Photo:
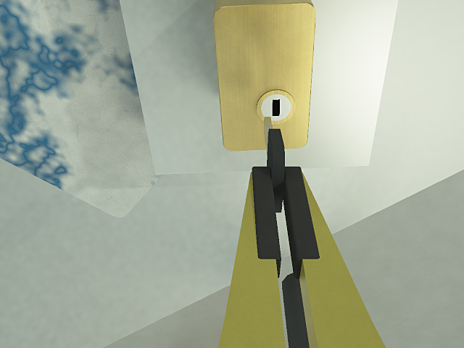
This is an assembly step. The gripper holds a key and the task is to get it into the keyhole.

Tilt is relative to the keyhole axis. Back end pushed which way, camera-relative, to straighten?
Away from the camera.

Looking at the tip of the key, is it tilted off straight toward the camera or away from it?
Away

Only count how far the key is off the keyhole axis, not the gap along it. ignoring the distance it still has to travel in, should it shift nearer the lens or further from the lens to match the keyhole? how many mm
further from the lens, 2.5 mm

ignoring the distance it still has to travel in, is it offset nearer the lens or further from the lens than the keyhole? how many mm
nearer the lens, 2.5 mm

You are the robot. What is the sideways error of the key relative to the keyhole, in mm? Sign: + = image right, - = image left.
-4.8 mm

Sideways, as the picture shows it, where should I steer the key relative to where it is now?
Further right

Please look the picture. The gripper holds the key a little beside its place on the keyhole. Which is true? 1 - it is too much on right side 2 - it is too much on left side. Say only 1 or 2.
2
